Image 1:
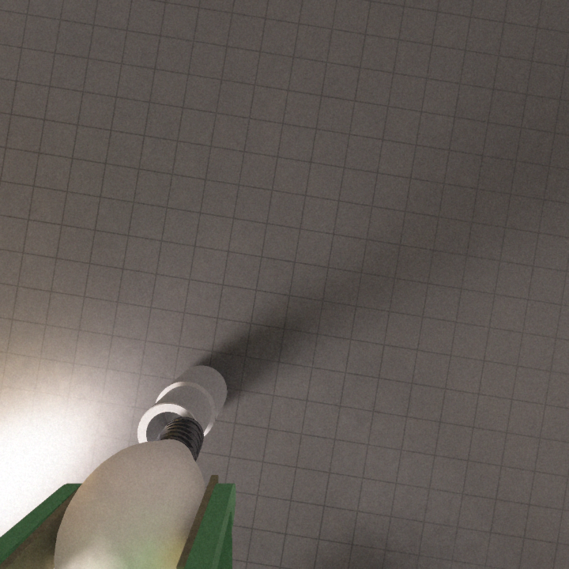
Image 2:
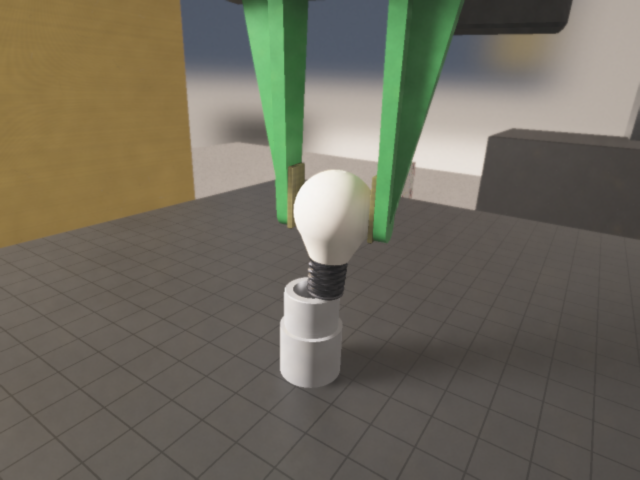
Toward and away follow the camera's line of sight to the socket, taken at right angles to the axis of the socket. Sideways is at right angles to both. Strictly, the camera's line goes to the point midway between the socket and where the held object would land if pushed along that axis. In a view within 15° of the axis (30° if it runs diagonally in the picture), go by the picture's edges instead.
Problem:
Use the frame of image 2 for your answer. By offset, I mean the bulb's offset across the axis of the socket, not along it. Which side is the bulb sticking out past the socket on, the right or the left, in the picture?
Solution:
right

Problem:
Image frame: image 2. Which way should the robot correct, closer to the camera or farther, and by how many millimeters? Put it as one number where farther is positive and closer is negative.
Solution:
+3 mm

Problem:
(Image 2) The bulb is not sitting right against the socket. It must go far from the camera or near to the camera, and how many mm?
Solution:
Far from the camera, by 3 mm.

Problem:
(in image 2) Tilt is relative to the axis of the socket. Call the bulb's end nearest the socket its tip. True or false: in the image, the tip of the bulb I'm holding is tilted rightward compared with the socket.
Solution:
False

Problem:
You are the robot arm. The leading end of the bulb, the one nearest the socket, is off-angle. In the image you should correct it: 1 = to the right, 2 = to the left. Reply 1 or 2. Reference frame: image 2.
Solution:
1
